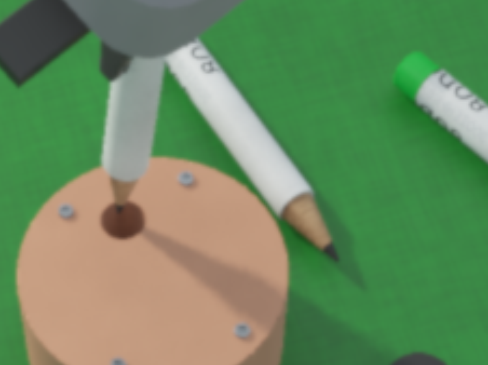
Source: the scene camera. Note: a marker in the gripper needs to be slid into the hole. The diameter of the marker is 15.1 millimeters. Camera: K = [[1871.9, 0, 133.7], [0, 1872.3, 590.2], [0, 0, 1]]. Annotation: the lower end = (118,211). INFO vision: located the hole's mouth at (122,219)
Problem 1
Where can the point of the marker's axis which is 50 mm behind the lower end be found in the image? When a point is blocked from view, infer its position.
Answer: (131,116)
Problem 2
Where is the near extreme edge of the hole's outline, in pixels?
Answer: (124,239)
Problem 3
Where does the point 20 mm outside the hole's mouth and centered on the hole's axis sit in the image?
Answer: (120,185)
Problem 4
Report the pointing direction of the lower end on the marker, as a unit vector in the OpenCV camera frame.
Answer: [-0.09, 0.41, 0.91]
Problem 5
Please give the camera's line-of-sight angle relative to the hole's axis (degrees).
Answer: 33°
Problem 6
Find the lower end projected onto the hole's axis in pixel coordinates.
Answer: (122,216)
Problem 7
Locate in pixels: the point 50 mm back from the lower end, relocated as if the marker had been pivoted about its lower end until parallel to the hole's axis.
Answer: (113,121)
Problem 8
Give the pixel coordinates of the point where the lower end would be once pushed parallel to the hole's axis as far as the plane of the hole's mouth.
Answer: (119,215)
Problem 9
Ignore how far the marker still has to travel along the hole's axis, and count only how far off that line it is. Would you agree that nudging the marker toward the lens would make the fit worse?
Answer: No
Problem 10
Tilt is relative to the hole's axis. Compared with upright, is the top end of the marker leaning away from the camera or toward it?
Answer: away
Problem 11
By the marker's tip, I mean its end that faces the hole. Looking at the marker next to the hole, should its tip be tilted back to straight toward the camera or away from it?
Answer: Its tip should be tilted back away from the camera.
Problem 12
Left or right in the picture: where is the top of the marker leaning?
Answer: Right
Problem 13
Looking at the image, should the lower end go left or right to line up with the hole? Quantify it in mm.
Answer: Right, 1 mm
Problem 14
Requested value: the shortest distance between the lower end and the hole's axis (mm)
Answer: 2 mm
